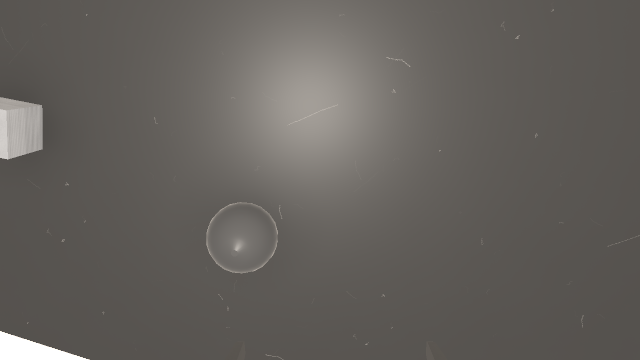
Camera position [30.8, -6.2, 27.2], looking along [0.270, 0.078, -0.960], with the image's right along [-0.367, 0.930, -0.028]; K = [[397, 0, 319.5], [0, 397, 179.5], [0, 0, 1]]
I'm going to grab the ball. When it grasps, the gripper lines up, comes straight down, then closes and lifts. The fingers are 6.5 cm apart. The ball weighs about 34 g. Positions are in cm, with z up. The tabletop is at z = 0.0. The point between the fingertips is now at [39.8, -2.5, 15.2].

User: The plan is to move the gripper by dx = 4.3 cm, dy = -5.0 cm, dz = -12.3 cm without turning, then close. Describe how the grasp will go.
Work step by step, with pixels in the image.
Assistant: Open fingertips: [192, 247] and [288, 246]
Their height above the table: 2.9 cm
Way in: clear.
The fingers overlap it by 1.9 cm from their tips.
Width at the pads: 4.5 cm
Once gripped, the pads press on it about 15° from head-on.
Weight: about 34 g
Center of mass: [242, 237], 0.5 cm horizontally from the middle of where it's gripped
The pads can hold that.
Answer: It's held firmly, and lifts cleanly.

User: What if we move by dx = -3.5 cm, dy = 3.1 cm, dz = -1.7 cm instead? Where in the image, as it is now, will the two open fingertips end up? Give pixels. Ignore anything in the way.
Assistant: [359, 271] and [530, 270]
